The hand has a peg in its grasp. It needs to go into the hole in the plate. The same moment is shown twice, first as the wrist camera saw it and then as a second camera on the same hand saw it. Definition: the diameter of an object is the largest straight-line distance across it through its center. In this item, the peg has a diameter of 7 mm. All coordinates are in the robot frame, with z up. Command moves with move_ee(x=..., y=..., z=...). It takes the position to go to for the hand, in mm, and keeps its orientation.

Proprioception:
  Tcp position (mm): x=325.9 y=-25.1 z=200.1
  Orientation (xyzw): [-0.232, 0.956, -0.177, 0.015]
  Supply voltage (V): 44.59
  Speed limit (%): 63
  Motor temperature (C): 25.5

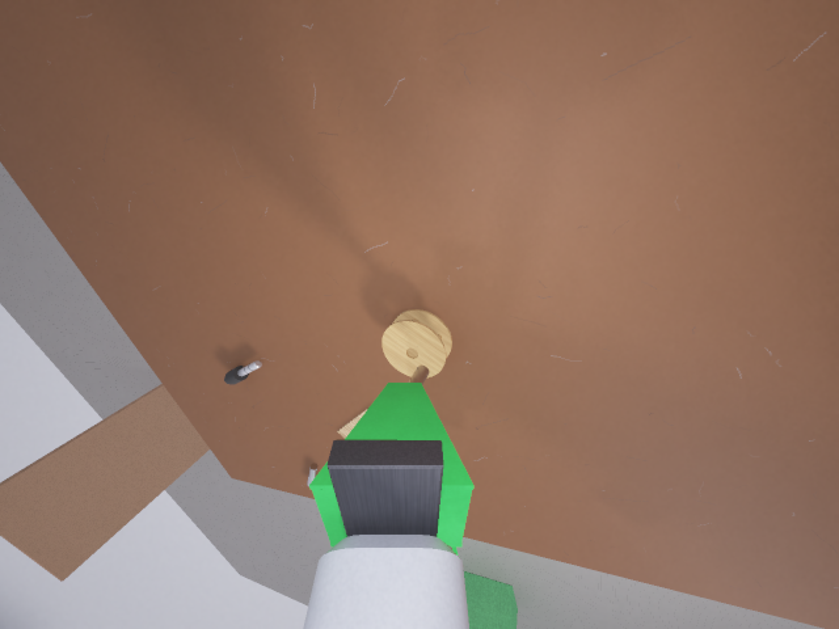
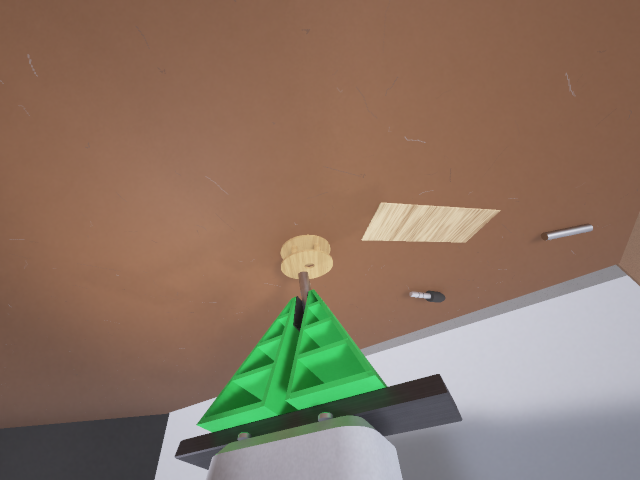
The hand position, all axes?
x=325.9 y=-25.1 z=200.1
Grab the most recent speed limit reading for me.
63%
